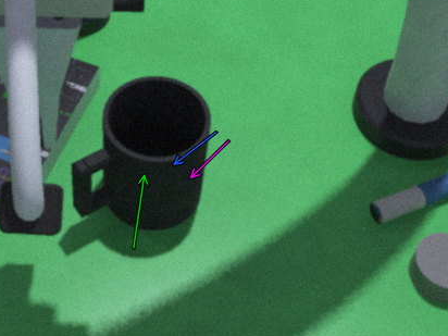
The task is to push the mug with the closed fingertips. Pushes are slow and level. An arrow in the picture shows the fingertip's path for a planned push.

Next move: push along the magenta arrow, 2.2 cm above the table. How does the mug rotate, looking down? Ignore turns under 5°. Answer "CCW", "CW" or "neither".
CW
